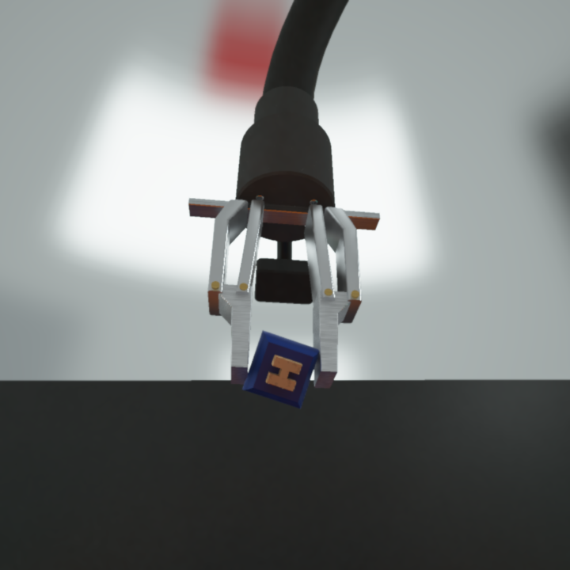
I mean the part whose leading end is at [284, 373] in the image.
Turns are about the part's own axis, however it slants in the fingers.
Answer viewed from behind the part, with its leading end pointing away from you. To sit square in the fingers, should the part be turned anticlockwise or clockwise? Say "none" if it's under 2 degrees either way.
Clockwise
